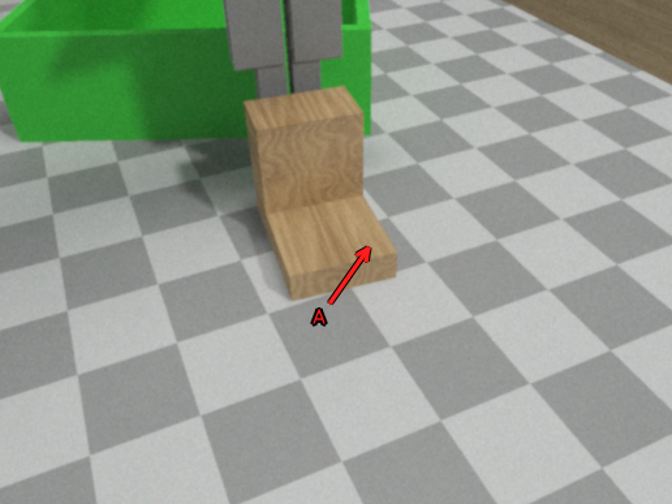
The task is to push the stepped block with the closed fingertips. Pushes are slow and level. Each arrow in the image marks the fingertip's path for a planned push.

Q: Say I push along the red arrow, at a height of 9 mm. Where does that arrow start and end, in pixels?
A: From (330, 302) to (368, 248)

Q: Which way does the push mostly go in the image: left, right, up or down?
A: up

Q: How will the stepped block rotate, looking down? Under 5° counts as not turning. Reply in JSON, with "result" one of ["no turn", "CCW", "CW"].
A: {"result": "CCW"}
